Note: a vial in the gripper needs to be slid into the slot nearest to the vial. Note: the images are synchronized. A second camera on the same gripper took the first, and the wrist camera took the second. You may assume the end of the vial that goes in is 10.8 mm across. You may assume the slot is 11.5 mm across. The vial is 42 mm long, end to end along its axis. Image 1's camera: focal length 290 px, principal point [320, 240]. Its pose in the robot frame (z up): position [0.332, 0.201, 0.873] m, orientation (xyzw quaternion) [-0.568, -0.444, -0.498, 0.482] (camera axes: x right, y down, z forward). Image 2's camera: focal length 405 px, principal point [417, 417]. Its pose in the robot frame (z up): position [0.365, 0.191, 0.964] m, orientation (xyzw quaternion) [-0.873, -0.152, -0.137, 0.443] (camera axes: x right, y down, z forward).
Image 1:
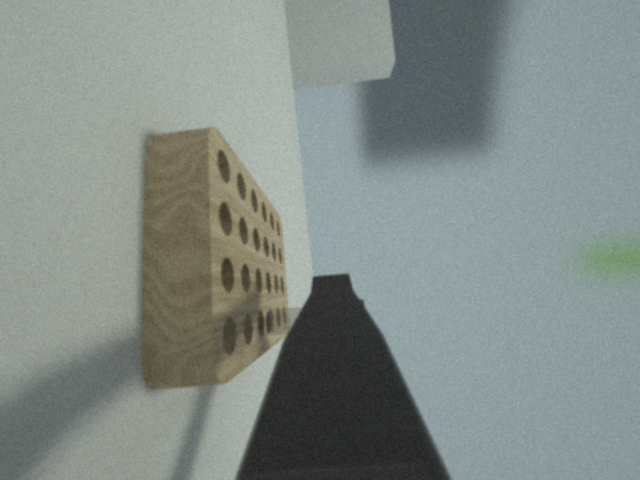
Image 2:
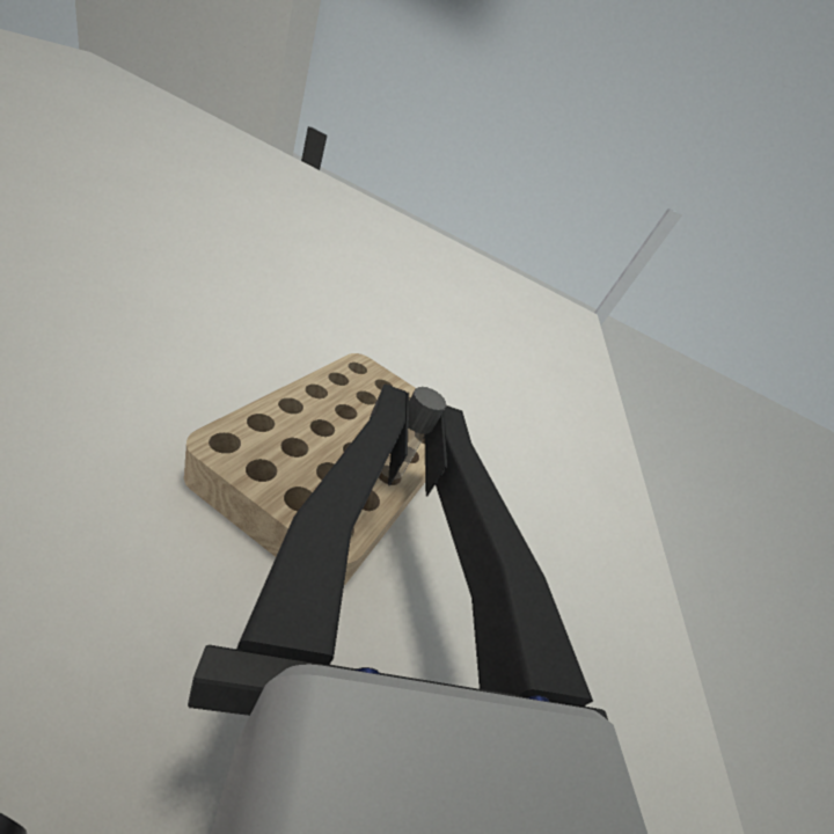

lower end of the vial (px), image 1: [268, 322]
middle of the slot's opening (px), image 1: [261, 323]
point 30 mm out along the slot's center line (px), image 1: [329, 317]
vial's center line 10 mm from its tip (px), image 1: [291, 320]
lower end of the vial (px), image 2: [391, 470]
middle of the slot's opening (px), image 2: [389, 475]
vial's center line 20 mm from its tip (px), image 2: [408, 438]
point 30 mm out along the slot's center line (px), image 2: [414, 426]
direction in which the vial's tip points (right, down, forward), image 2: [-0.39, 0.73, 0.57]
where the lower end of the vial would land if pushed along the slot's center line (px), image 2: [388, 474]
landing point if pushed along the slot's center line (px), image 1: [261, 323]
